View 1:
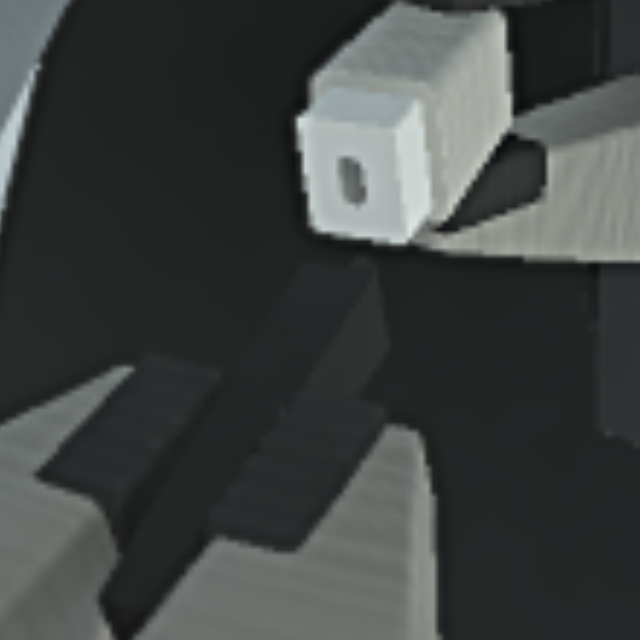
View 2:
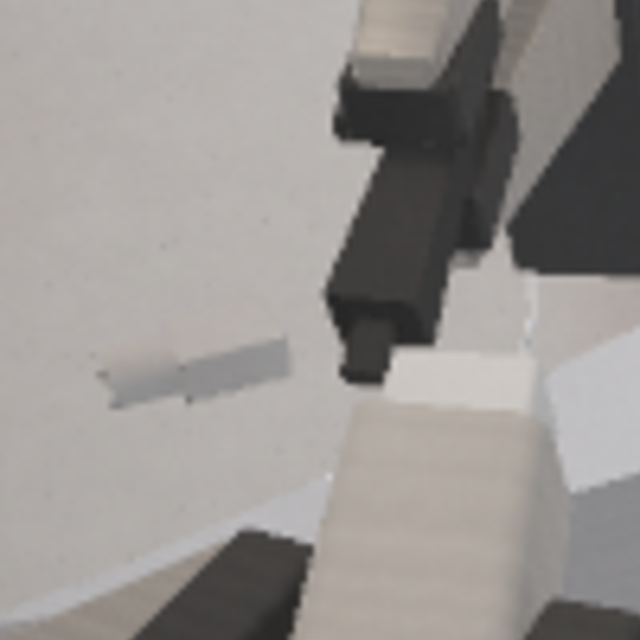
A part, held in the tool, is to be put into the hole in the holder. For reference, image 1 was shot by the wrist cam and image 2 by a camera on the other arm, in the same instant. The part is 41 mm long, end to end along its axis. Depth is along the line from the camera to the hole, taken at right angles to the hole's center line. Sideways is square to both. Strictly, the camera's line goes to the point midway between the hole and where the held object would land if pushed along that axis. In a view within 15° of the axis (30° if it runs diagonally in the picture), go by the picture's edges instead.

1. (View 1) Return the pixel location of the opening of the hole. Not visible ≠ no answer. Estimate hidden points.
(351, 181)
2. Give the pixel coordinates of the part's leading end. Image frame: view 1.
(367, 273)
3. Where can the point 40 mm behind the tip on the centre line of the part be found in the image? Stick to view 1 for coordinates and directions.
(143, 625)
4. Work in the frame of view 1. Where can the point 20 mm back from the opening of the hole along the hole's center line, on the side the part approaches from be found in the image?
(234, 318)
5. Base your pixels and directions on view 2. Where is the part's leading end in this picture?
(362, 379)
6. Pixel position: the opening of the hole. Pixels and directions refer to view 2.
(477, 392)
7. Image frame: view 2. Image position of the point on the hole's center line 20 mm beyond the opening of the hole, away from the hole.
(523, 195)
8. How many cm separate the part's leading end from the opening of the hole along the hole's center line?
0.0 cm
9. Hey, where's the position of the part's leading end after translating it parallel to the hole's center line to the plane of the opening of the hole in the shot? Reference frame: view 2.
(362, 381)
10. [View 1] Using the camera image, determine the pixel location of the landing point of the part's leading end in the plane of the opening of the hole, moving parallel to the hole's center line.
(367, 272)
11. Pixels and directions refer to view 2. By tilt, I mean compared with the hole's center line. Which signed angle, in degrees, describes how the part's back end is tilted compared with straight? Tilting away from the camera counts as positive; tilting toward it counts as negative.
-3°
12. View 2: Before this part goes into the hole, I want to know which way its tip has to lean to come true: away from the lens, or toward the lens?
Toward the lens
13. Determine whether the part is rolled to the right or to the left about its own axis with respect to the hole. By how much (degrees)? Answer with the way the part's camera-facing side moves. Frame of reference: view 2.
Hard to tell from this view: probably between 5° left and 29° right. A closer look or another angle would help.
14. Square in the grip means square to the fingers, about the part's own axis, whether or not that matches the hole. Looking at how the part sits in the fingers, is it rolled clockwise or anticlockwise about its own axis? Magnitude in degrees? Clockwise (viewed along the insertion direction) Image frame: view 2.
Unclear from this view: somewhere between 13° clockwise and 21° anticlockwise. A closer look or another angle would help.
